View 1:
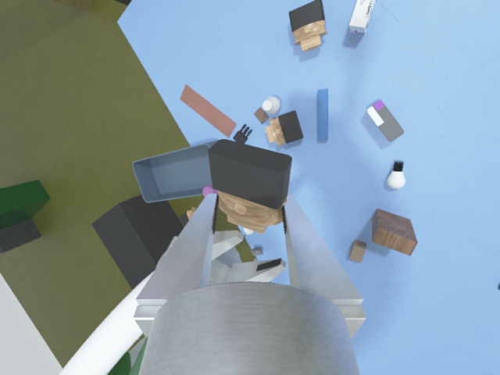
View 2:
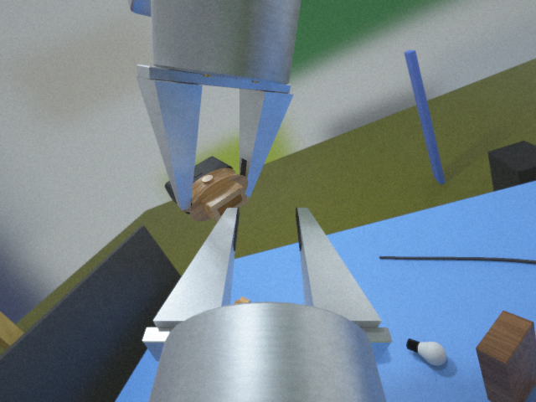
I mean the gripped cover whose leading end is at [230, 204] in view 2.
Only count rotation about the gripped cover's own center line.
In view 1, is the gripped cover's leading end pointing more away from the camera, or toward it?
Away

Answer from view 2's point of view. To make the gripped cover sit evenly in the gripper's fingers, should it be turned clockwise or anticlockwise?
Clockwise
